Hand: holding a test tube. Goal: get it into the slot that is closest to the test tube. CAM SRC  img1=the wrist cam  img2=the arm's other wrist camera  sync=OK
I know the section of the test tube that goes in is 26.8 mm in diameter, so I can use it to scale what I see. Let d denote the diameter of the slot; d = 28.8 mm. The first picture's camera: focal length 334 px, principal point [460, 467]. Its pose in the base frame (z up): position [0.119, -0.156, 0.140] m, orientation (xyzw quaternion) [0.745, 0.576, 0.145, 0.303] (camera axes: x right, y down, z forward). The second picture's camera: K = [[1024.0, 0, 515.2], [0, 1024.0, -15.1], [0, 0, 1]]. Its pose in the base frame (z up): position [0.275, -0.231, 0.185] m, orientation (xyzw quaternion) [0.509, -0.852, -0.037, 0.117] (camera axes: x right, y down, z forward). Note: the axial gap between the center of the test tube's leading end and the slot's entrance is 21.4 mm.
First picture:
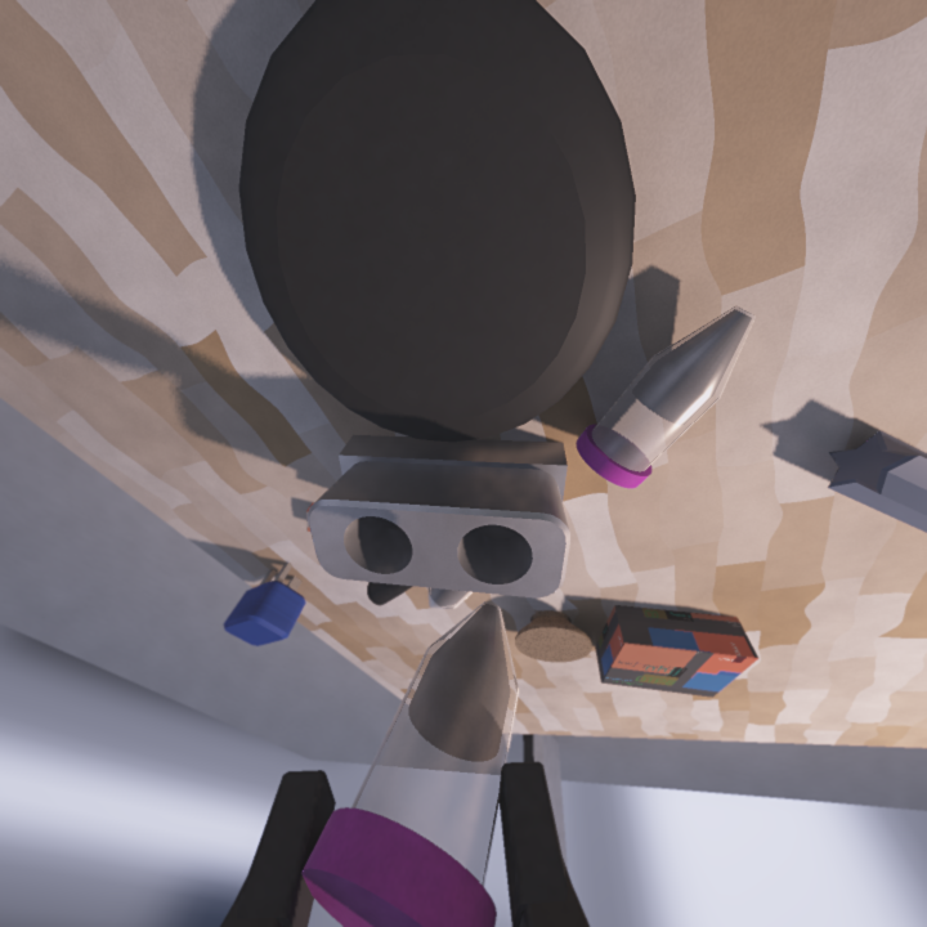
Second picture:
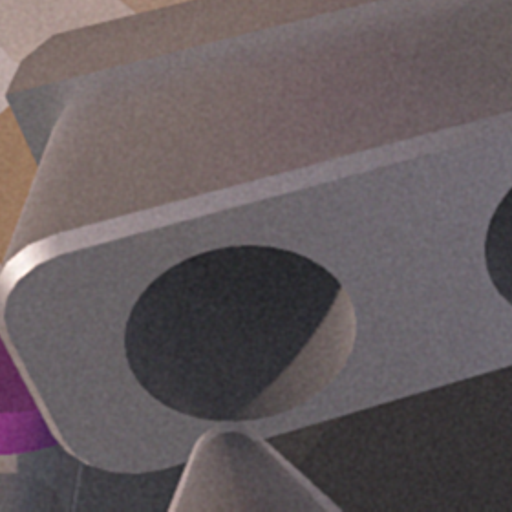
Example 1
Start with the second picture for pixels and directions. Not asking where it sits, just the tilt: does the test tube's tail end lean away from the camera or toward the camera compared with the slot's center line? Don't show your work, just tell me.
Toward
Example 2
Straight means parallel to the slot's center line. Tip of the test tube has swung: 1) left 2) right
1
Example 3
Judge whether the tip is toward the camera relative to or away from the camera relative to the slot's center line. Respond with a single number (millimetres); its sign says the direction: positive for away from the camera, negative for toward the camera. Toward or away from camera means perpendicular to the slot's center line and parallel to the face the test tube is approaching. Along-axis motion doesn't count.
-4.0
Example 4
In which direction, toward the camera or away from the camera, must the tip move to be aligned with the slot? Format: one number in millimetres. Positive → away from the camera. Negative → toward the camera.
4.0
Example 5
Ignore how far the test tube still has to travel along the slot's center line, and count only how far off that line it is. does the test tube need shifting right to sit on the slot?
yes
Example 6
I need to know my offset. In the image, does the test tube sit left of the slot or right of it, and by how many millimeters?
Left of it, 1.4 mm
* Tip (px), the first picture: [490, 608]
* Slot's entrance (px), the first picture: [494, 556]
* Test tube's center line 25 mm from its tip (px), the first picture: [468, 679]
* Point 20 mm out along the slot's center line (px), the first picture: [491, 596]
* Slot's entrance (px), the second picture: [243, 337]
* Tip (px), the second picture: [225, 447]
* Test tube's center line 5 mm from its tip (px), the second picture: [231, 483]
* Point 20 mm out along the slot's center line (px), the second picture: [237, 464]
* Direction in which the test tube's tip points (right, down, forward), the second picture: [-0.38, -0.36, 0.85]
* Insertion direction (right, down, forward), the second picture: [-0.21, -0.40, 0.89]
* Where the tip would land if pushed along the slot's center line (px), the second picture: [233, 312]
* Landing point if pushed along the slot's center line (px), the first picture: [494, 564]
